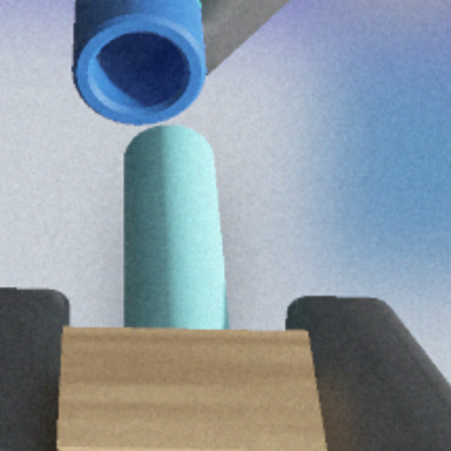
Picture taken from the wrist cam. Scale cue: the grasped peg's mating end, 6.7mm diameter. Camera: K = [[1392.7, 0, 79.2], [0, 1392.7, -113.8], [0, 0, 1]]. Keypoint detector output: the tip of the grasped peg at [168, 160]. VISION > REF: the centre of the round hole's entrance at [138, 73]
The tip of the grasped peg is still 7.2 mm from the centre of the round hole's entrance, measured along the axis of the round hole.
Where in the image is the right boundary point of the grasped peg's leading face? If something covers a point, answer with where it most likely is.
[213, 159]
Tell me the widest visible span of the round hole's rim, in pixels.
92 px
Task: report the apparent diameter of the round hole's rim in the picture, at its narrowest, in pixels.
76 px
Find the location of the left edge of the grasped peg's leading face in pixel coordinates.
[123, 162]
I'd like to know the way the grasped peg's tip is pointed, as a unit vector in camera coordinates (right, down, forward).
[0.03, -0.46, 0.89]
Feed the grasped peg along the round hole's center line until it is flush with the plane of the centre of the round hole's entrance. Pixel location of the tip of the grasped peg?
[165, 103]
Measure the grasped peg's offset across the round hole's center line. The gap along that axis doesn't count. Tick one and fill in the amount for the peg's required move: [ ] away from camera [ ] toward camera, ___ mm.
Toward camera, 3 mm
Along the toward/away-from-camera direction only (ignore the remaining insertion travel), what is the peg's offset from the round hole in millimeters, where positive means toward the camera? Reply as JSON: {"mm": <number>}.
{"mm": -3}
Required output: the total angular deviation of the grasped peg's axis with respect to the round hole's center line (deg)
0°
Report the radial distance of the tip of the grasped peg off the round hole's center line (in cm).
0.4 cm
